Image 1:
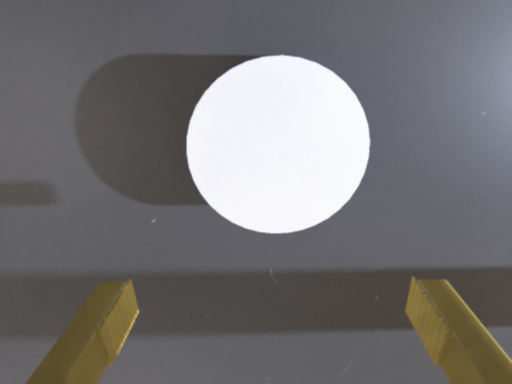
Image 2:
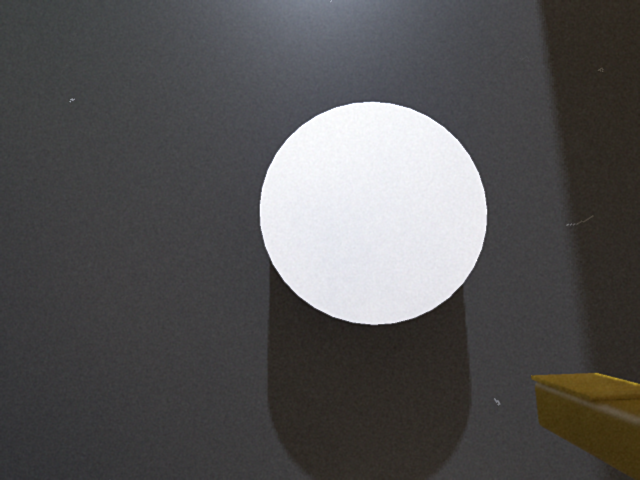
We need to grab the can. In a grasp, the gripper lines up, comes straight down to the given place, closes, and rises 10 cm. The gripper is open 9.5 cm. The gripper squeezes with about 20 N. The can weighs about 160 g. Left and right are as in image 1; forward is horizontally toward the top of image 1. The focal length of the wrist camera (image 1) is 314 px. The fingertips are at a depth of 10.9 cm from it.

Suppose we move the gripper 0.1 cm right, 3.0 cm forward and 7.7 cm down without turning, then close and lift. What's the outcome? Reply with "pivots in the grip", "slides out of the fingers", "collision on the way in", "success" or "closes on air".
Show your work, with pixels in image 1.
Open fingertips: (183, 152) and (360, 148)
Their height above the table: 1.3 cm
Way in: clear.
The fingers overlap it by 2.2 cm from their tips.
Width at the pads: 8.4 cm
Once gripped, the pads press on it head-on.
Weight: about 160 g
Center of mass: (276, 144), 0.4 cm horizontally from the middle of where it's gripped
The pads can hold that.
Answer: success
